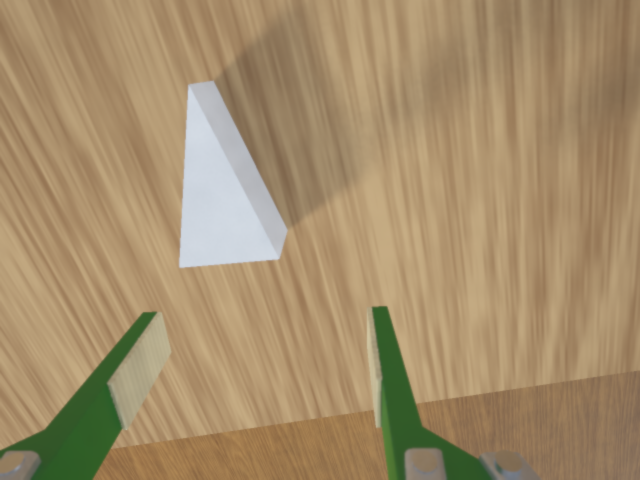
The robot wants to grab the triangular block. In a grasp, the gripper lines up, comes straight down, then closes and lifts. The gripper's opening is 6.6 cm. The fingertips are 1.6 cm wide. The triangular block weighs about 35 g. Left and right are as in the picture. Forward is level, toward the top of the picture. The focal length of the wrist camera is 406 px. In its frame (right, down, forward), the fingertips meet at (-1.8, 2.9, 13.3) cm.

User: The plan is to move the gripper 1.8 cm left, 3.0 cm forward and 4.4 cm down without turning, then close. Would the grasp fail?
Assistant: No.

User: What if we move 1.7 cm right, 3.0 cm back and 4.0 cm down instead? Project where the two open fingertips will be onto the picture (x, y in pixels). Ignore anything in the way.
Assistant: (247, 333) and (395, 330)

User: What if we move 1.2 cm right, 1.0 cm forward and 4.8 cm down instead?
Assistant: (232, 245) and (387, 240)
